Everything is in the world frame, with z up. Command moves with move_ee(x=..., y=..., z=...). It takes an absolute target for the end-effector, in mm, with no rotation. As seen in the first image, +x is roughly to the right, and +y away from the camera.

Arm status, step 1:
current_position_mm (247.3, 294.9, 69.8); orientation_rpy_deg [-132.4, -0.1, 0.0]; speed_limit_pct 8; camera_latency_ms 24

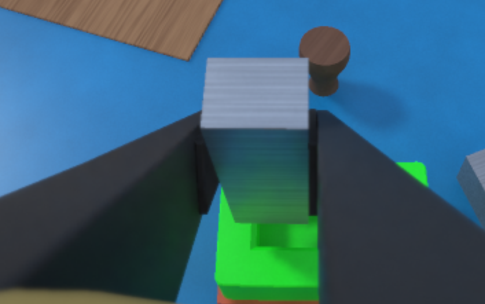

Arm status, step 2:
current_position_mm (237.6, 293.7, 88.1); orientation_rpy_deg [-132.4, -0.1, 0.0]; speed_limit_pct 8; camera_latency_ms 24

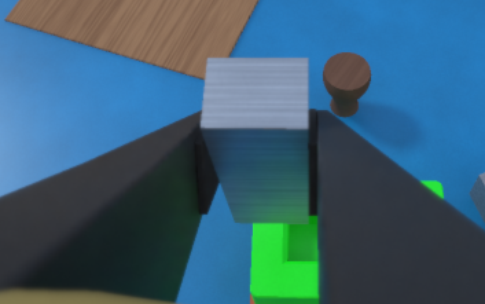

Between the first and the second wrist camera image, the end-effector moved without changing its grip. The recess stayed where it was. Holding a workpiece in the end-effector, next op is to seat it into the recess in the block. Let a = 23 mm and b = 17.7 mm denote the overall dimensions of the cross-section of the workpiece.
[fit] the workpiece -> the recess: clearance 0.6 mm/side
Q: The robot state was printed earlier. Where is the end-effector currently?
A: (237.6, 293.7, 88.1)
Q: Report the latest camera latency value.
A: 24 ms
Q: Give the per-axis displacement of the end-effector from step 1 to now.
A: (-9.7, -1.2, 18.3)
